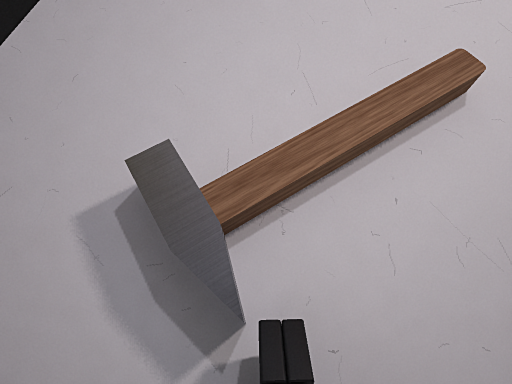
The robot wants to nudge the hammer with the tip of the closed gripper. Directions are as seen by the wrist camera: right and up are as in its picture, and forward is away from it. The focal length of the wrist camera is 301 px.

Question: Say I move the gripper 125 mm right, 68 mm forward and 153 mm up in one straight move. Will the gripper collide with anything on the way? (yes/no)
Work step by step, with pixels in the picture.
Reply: Path of the gripper's tip: (280, 334) to (460, 57)
Height above the table: 12 mm to 14 mm
After 134 mm, a finger hits the hammer at (399, 120).
Answer: yes
